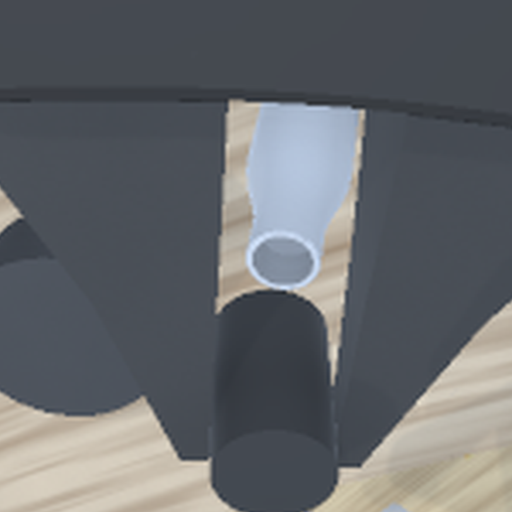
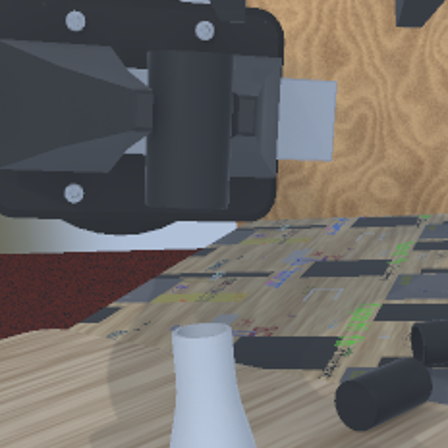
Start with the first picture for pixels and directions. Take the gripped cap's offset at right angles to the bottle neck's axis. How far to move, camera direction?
5 mm away from the camera.
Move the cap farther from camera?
Yes
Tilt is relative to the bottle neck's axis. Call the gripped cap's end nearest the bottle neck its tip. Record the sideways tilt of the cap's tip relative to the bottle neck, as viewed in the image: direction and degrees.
Left, 7°
